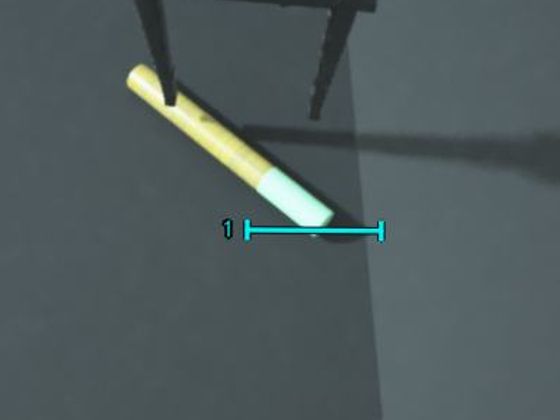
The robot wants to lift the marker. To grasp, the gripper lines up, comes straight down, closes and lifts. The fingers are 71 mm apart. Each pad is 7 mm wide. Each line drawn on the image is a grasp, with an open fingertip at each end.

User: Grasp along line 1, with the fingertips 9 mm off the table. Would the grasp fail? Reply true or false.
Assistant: true
